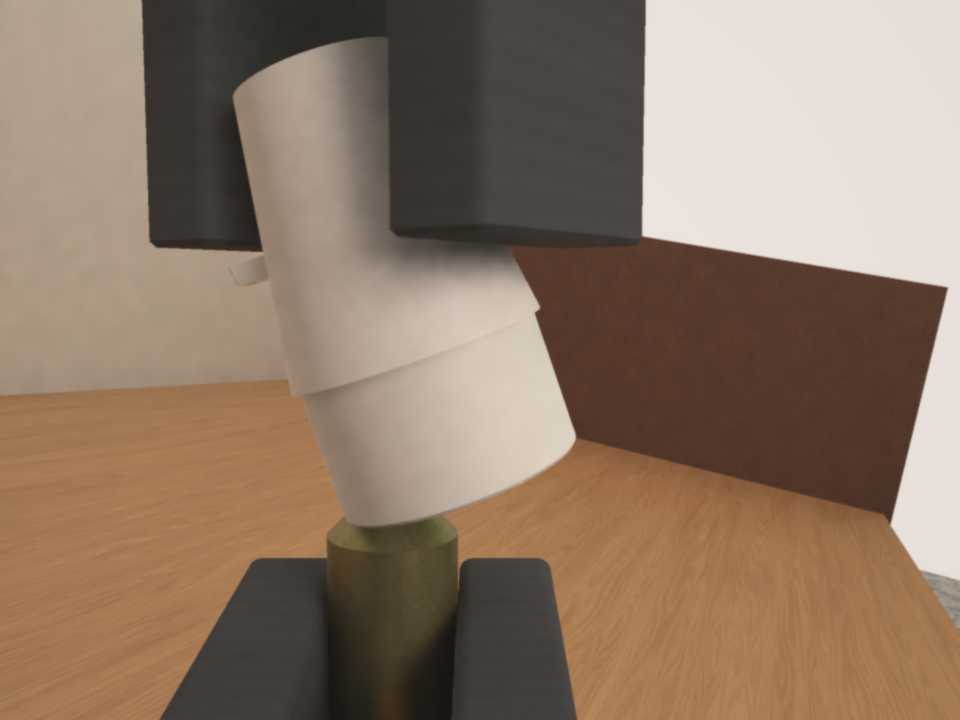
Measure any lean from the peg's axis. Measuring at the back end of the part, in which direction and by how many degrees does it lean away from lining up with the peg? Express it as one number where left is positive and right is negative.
+19°
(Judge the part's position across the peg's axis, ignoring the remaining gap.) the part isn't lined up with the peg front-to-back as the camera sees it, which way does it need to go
back, away from the camera
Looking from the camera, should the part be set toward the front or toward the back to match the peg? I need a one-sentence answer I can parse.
It should be set toward the back.
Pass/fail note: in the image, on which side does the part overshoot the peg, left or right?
Right
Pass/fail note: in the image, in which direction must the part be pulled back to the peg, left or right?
Left
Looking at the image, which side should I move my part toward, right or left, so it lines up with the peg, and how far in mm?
Left, 6 mm
